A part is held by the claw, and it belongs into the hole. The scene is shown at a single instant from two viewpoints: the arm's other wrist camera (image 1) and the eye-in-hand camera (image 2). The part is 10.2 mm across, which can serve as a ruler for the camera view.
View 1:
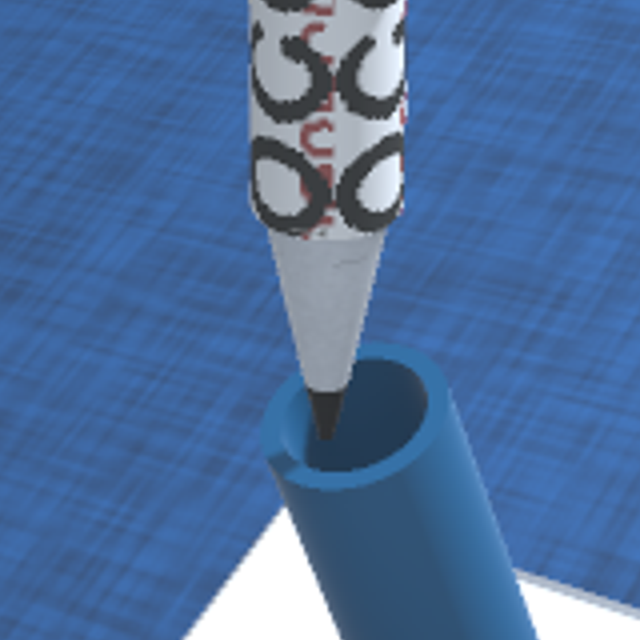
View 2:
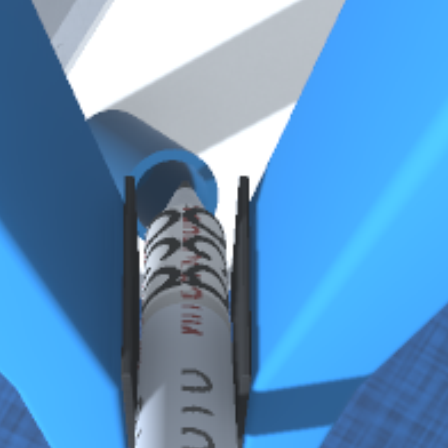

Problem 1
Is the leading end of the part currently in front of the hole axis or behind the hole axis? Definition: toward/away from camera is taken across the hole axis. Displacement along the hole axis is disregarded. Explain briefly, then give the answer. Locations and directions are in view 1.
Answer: View 1: leading end at (326, 436), hole at (354, 414)
View 2: leading end at (185, 184), hole at (170, 198)
Let g be the gap along the axis, d the offset away from view 1's camera, and s the offset to the right in view 1
s ≈ -2.4 mm
In view 1 it looks -0.7 mm out along the axis: 0.73 g + 0.68 d + 0.01 s = -0.7
In view 2 it looks -2.7 mm across the axis (down is positive): 0.58 d + 0.81 s = -2.7
Solving: g = 0.3 mm, d = -1.3 mm
=> in front
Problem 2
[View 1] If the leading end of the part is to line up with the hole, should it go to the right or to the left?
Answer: right
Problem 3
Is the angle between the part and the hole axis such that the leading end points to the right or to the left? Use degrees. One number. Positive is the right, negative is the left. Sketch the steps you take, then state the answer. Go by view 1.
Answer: Leading end at (326, 436)
30 mm back along its center line: (327, 46)
If it were straight, that would be at (196, 108)
The difference has a component of 145.9 px to the right
At about 15.53 px/mm, that's 145.9 / 15.53 = 9.4 mm
Its tail end leans asin(9.4 / 30) = 18° that way, so its leading end points to the left
=> -18
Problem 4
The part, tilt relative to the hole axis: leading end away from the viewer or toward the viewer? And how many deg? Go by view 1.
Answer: toward, 7 degrees
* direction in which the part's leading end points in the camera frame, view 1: [0.00, 0.93, 0.36]
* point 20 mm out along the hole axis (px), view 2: (214, 232)
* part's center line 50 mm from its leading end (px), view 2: (185, 364)
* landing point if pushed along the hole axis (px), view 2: (184, 184)
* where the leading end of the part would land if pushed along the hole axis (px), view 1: (327, 439)
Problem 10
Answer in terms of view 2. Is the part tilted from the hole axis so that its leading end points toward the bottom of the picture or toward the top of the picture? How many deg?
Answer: up, 11 degrees
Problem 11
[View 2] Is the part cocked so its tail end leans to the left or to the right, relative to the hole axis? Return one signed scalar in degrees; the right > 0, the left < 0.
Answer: -16
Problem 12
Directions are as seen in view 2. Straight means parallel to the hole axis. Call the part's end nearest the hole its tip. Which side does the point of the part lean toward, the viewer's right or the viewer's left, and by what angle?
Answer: The viewer's right, 16°
